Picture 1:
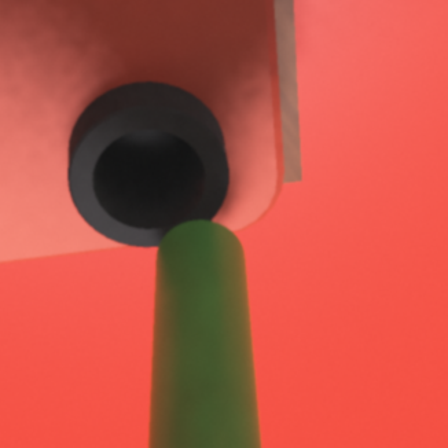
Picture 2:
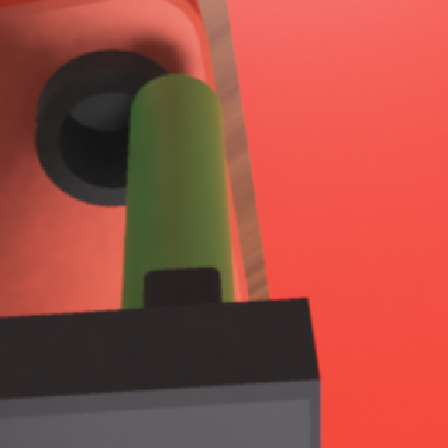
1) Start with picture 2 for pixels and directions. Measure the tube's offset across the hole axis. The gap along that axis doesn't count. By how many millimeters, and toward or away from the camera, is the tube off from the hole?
7 mm toward the camera.
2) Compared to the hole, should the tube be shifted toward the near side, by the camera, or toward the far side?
Toward the far side, 7 mm.
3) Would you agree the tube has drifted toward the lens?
Yes
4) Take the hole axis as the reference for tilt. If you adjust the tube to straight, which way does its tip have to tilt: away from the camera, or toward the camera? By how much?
Away from the camera, 3 degrees
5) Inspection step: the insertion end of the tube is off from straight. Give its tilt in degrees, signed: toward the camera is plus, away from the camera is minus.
3°
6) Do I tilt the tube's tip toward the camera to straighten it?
No.
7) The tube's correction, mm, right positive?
-10 mm
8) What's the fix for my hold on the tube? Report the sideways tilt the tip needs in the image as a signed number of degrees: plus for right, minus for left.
-5°
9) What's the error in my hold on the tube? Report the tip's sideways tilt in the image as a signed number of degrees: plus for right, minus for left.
5°
